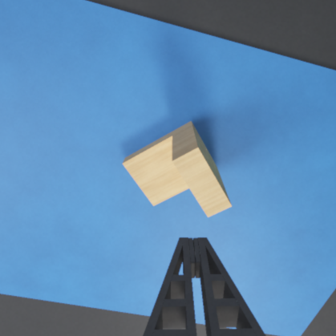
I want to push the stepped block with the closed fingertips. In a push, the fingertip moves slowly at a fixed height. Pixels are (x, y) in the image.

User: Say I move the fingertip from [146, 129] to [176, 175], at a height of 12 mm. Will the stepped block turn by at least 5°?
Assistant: Yes.
